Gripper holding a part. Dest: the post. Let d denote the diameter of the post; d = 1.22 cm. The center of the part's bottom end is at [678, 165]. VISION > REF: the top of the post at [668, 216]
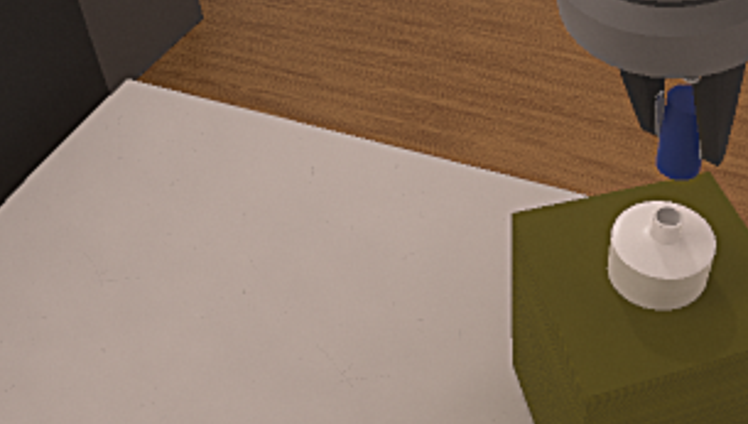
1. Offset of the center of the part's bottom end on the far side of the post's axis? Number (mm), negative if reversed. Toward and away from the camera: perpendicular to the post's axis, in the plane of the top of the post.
0
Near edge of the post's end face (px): [666, 227]
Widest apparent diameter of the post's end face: 32 px
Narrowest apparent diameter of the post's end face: 22 px
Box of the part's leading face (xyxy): [655, 150, 700, 180]
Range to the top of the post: 30.6 cm
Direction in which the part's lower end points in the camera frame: [-0.06, 0.71, 0.70]
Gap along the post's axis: 26 mm
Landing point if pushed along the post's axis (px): [668, 216]
